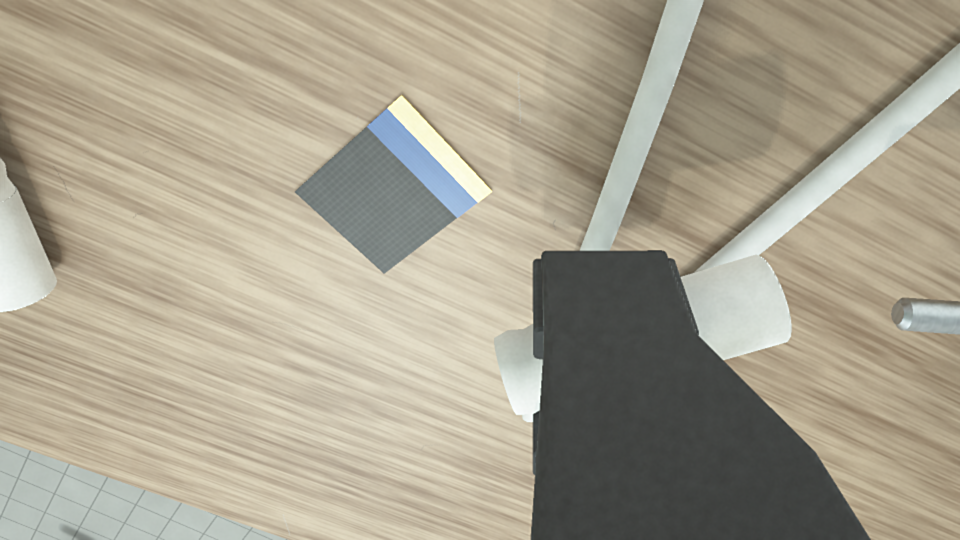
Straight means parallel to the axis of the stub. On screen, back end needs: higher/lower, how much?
Higher, 21°
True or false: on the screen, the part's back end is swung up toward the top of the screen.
False
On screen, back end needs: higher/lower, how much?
Higher, 21°
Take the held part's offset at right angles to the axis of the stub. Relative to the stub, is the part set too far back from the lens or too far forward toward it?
Too far back from the lens, 1.5 mm.
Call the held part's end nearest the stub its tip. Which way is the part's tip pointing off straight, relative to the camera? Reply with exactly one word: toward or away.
toward
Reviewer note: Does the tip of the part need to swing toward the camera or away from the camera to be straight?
The tip needs to swing 5° away from the camera.
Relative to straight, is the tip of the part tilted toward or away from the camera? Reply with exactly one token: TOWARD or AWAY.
TOWARD
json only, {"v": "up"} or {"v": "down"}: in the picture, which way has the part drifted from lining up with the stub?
{"v": "up"}
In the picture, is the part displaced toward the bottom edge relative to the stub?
No
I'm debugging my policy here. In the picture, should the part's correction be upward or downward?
Downward
